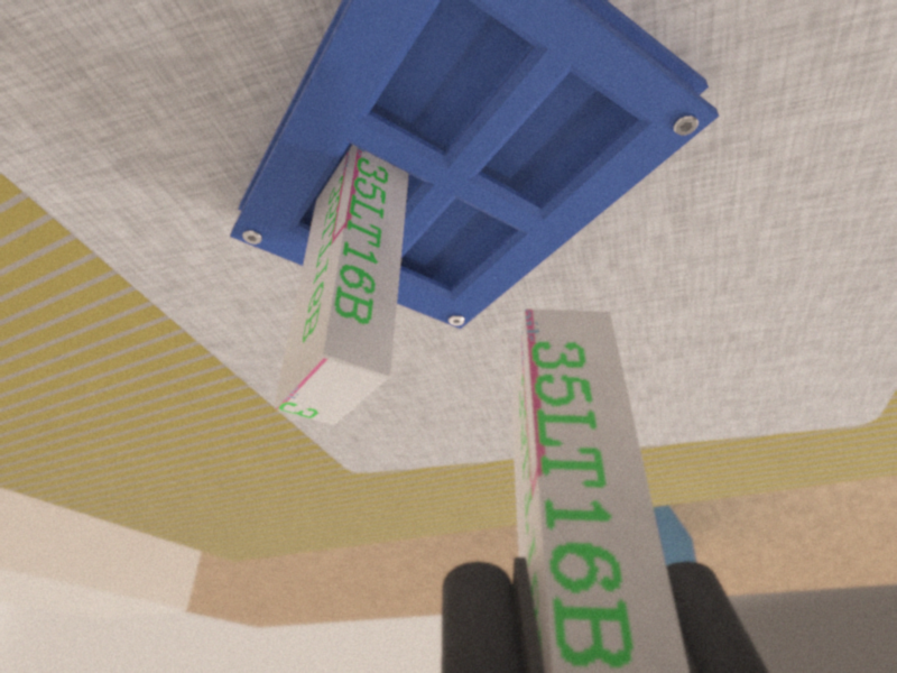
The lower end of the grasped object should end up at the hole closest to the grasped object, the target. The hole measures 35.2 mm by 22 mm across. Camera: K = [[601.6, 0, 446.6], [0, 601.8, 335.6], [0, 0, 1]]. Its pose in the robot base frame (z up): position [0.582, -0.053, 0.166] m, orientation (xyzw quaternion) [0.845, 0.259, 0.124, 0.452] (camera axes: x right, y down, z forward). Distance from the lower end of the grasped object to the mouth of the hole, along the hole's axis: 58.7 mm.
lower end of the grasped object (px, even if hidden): (556, 360)
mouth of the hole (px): (554, 152)
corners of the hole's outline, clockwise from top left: (571, 75), (640, 124), (541, 213), (477, 178)
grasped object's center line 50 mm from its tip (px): (588, 626)
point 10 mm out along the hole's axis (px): (557, 180)
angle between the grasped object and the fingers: 23.3°
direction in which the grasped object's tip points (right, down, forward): [0.04, -0.72, 0.69]
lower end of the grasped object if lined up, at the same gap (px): (577, 351)
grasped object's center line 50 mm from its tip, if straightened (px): (581, 640)
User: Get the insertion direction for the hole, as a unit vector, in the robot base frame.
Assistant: [0.00, 0.00, -1.00]
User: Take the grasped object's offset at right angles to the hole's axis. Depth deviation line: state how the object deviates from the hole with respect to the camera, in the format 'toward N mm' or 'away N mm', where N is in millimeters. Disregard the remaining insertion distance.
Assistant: away 3 mm
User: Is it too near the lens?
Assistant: No
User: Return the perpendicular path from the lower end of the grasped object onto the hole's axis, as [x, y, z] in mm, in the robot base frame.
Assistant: [1.0, 4.9, 0.0]
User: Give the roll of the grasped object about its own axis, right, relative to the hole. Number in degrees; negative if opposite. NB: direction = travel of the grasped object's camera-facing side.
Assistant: -33.3
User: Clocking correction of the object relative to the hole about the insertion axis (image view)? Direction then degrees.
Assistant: CW 33.3 deg
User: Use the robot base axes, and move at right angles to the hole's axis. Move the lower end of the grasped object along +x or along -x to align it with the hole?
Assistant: +x
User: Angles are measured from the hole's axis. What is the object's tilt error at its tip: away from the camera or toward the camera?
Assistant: The tip is off by 9.7° away from the camera.
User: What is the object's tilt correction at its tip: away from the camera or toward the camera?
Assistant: The tip needs 9.7° toward the camera.
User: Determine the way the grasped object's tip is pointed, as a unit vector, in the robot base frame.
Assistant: [0.10, -0.14, -0.99]
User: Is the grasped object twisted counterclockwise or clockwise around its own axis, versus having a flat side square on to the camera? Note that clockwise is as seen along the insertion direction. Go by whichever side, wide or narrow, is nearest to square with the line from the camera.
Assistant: clockwise
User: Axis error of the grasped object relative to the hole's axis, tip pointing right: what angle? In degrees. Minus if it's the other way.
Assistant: -1.4
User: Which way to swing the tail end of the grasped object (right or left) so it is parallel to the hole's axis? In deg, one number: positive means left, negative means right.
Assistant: 1.4
